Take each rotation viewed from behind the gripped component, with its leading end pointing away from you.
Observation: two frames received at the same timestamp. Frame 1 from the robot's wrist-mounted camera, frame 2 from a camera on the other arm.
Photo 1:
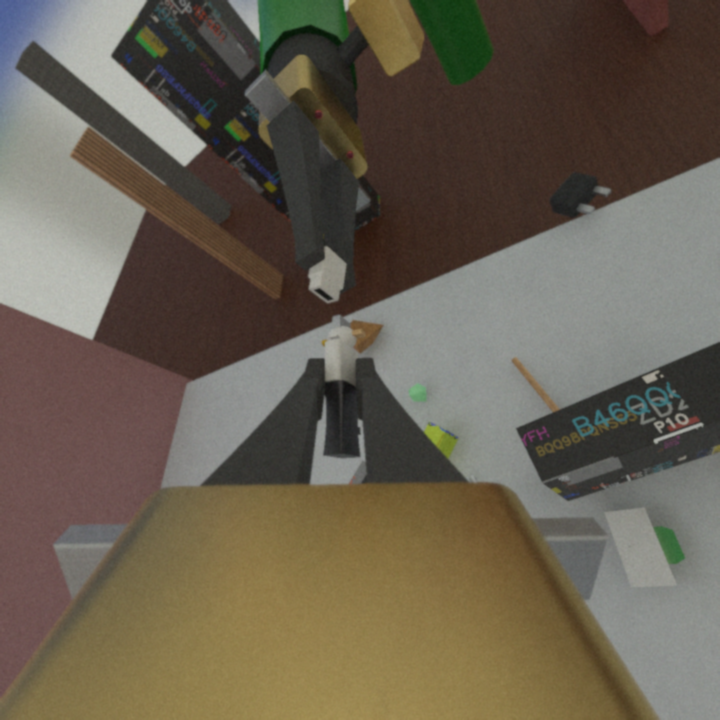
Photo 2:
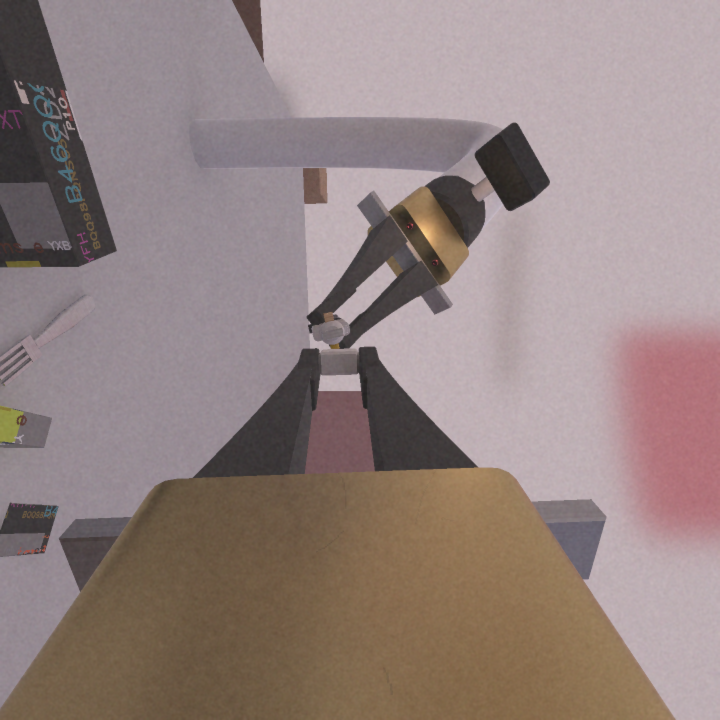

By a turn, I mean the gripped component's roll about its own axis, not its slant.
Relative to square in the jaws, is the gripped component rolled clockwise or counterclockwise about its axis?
counterclockwise
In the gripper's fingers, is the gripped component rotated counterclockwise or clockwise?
counterclockwise
